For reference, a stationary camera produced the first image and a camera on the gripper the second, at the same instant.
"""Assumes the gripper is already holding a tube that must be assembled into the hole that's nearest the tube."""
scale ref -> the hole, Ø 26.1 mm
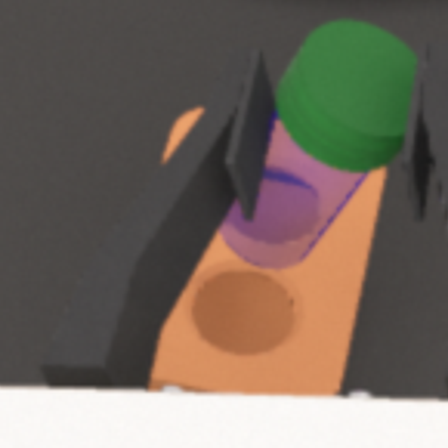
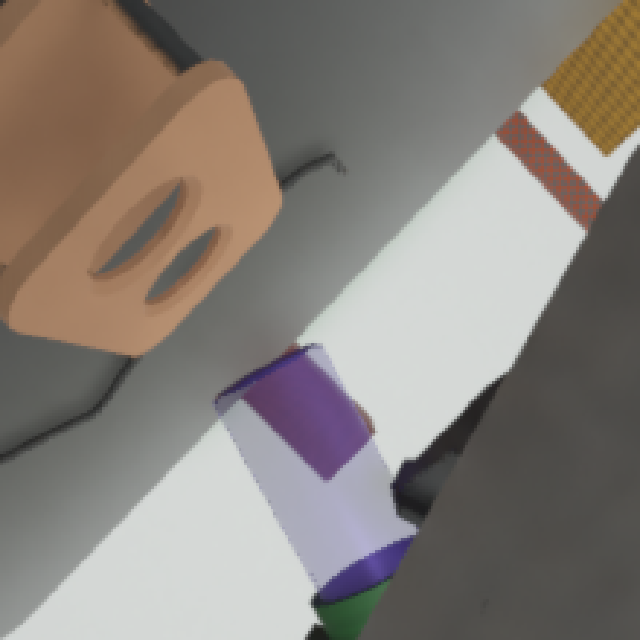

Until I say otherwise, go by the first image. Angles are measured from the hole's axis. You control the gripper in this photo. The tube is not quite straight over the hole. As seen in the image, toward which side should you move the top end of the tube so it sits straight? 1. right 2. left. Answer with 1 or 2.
2
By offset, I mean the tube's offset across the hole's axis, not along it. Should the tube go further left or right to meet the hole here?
left
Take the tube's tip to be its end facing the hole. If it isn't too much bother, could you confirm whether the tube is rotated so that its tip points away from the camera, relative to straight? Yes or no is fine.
Yes
